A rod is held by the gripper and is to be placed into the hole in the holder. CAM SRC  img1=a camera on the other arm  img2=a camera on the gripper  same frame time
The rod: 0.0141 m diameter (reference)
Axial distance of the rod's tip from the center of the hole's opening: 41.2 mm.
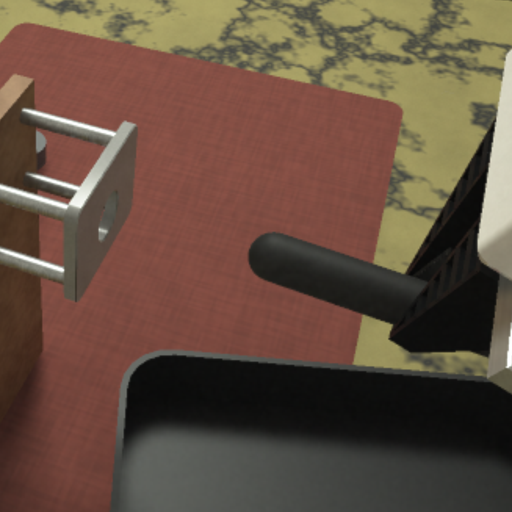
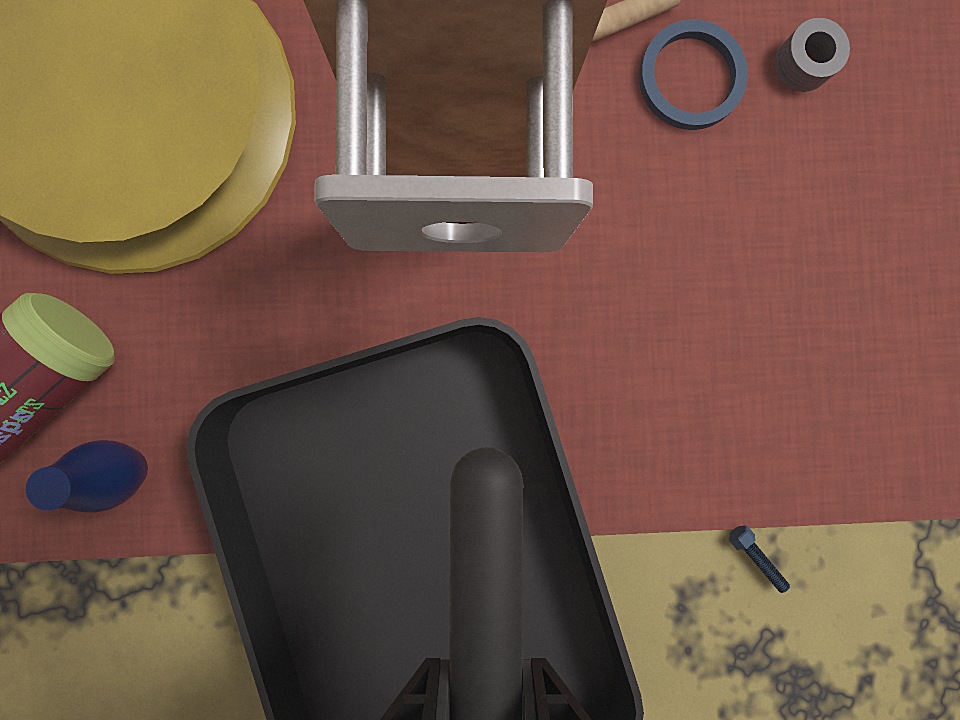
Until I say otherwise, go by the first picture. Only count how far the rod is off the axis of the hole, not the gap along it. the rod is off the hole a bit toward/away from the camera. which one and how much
away, 4.5 mm

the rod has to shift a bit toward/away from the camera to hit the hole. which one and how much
toward, 4.5 mm

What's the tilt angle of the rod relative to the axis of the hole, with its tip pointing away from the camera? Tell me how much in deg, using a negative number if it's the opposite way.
-2

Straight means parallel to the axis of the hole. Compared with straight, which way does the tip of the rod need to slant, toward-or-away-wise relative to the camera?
Away from the camera

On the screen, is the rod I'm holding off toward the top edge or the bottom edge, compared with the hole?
top

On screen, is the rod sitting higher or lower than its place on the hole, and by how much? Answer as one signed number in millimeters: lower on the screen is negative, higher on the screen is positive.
+2.5 mm

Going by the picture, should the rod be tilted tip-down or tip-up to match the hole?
tip-down

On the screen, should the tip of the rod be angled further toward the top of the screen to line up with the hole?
No
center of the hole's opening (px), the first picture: (108,216)
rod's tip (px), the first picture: (249,248)
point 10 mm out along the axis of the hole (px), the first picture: (140,225)
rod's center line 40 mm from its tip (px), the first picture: (390,296)
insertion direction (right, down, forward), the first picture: [-0.92, -0.29, 0.26]
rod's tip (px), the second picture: (486,448)
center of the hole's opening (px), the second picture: (460,233)
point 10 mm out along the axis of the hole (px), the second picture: (460,285)
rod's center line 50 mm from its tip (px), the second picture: (485,704)
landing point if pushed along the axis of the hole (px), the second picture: (486,235)
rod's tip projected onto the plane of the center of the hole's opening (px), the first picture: (114,209)
